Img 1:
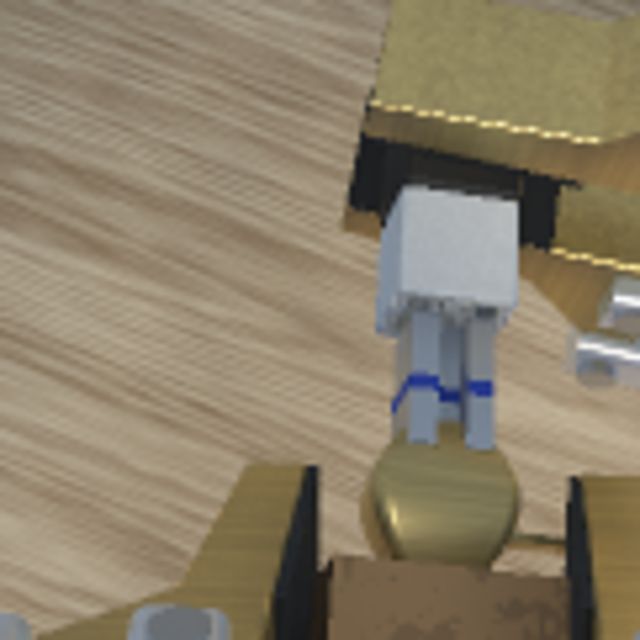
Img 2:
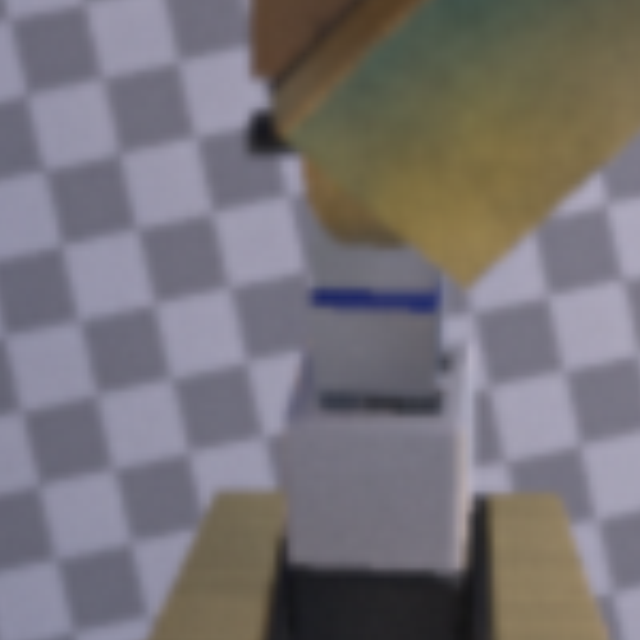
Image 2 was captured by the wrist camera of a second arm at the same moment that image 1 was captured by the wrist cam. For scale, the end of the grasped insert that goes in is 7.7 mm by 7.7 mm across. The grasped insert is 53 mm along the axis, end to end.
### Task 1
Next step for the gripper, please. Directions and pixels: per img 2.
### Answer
It's lined up and straight, so guide it straight in.
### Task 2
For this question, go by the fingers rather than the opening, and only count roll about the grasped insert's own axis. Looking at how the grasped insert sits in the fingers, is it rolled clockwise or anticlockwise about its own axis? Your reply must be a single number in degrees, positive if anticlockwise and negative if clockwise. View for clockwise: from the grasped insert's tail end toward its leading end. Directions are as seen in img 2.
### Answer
-15
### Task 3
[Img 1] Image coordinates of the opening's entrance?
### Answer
(445, 321)
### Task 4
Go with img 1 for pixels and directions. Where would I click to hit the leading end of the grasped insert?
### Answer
(444, 330)
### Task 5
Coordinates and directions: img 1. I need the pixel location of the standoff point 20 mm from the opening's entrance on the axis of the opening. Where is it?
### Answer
(438, 534)
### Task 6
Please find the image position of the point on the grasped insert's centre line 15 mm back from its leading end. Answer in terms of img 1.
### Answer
(440, 488)
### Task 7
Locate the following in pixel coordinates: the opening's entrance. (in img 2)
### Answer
(382, 379)
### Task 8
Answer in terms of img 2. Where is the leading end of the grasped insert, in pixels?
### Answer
(380, 367)
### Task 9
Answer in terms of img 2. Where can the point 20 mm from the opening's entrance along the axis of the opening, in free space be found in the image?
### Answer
(380, 90)
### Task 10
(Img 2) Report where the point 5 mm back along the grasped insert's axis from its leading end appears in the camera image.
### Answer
(379, 297)
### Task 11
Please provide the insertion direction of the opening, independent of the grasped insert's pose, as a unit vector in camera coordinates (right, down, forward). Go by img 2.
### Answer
[-0.01, 0.94, 0.35]
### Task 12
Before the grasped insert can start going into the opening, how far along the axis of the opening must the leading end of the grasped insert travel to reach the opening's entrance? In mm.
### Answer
0.9 mm
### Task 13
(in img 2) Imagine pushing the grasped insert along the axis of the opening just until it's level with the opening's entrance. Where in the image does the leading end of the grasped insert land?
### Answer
(380, 379)
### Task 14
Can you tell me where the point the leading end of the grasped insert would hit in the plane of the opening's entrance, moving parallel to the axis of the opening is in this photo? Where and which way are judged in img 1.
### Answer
(445, 321)
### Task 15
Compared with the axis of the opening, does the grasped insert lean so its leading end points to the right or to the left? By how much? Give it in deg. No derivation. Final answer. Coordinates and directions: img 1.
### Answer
0 degrees
